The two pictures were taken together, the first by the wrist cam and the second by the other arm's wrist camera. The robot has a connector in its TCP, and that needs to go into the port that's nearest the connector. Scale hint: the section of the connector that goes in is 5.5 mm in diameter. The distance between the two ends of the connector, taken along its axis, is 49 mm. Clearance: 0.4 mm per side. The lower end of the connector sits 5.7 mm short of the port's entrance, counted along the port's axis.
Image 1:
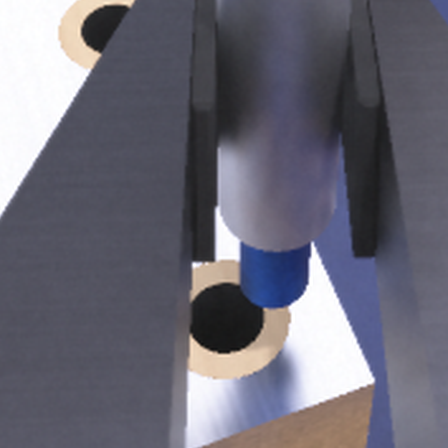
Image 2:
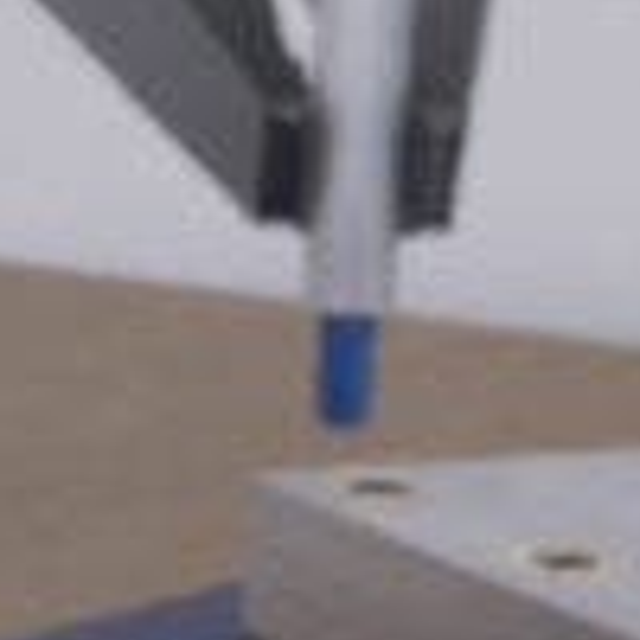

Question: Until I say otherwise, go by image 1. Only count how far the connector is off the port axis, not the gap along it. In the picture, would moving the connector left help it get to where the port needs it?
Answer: Yes
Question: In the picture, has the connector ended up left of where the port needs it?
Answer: No
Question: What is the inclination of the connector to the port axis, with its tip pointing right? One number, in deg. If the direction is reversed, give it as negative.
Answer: 0.8
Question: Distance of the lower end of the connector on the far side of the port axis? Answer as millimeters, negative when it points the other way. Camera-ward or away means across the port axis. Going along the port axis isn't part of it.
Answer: -0.4
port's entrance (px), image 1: (225, 317)
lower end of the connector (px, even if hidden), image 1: (273, 282)
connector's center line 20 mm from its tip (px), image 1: (279, 123)
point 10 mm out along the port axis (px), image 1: (227, 244)
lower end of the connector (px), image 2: (341, 425)
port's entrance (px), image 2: (378, 487)
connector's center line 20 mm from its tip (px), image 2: (353, 210)
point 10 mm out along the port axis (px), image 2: (383, 381)
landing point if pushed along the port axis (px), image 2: (338, 485)
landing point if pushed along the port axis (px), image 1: (271, 322)
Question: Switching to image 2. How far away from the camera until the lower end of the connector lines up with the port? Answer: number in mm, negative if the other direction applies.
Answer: 0.1
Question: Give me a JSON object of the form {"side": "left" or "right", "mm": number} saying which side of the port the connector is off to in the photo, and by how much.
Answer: {"side": "left", "mm": 3.7}
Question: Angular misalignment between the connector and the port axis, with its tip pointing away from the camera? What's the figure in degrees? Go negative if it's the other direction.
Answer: -1.3
